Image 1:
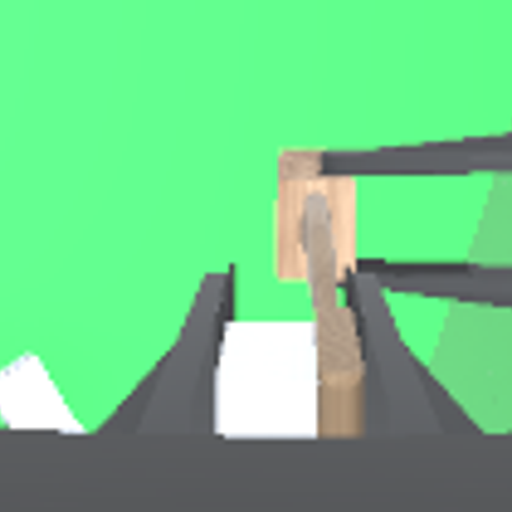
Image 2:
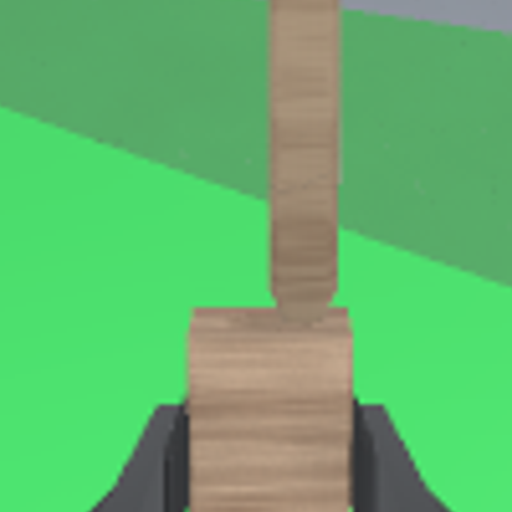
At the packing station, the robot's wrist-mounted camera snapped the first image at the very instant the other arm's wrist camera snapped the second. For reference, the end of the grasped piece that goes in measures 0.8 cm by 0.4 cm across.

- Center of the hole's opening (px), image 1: [316, 231]
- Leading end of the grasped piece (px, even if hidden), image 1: [315, 210]
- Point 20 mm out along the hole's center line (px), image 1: [318, 252]
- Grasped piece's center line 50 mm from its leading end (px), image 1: [321, 267]
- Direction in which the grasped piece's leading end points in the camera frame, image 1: [-0.03, 0.00, 1.00]
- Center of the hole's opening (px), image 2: [270, 322]
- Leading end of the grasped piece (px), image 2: [303, 320]
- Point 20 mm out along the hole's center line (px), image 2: [270, 149]
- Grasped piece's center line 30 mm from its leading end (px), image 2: [303, 59]
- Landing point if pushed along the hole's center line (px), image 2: [303, 321]
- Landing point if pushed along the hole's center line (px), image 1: [315, 210]
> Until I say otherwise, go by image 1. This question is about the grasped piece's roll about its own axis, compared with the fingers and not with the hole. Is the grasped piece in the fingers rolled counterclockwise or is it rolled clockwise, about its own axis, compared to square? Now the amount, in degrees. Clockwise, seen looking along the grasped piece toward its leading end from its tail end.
0°
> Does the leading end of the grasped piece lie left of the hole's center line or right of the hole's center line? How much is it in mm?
Left, 0.2 mm
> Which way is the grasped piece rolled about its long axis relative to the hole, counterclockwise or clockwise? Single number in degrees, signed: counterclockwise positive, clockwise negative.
0
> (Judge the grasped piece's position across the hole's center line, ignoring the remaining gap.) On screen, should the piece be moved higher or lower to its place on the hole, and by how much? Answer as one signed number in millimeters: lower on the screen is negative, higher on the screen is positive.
-3.8 mm
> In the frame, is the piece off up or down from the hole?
up
